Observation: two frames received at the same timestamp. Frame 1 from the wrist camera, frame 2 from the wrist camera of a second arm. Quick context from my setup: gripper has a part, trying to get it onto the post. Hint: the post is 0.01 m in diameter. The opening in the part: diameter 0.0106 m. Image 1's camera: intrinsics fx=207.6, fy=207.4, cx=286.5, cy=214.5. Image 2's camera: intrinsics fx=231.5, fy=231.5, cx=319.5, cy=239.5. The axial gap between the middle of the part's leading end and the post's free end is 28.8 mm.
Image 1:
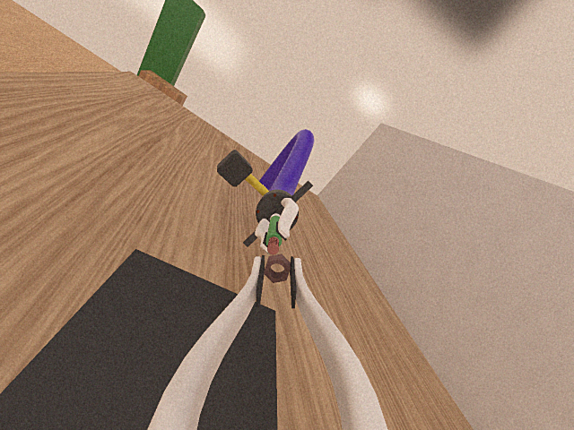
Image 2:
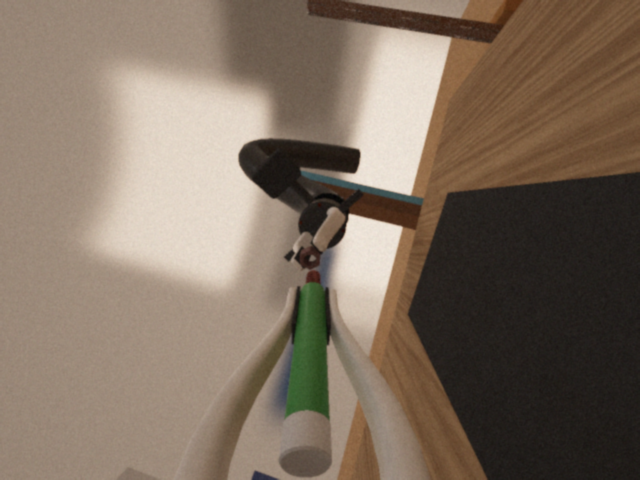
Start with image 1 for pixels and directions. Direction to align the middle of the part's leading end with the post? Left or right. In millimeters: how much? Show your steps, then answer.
Leading end at (278, 265), post at (273, 249)
Gap along the axis ≈ 28.8 mm
Pushed straight on, it lands at (278, 249)
Its miss has a component of 5.5 px right
Scale that way ≈ 1.2 px/mm
Offset = 5.5 / 1.2 = 4.6 mm
=> 4.6 mm left

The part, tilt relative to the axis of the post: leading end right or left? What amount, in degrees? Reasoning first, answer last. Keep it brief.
Leading end at (278, 265)
10 mm back along its center line: (276, 272)
If it were straight, that would be at (277, 272)
The difference has a component of 1.1 px left
At about 1.54 px/mm, that's 1.1 / 1.54 = 0.7 mm
Its tail end leans asin(0.7 / 10) = 4° that way, so its leading end points right
=> 4° right

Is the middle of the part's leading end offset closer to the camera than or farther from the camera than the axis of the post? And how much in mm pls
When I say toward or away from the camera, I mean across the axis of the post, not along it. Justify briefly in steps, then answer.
Image 1: leading end at (278, 265), post at (273, 249)
Image 2: leading end at (309, 260), post at (313, 276)
Let g be the gap along the axis, d the offset away from image 1's camera, and s the offset to the right in image 1
s ≈ 4.5 mm
In image 1 it looks 10.5 mm out along the axis: 0.39 g + 0.92 d - 0.03 s = 10.5
In image 2 it looks 12.2 mm out along the axis: 0.52 g - 0.57 d - 0.64 s = 12.2
Solving: g = 28.5 mm, d = -0.5 mm
=> 0.5 mm closer
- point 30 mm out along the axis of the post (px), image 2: (314, 256)
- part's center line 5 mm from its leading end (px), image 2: (310, 257)
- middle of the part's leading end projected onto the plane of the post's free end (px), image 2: (308, 279)
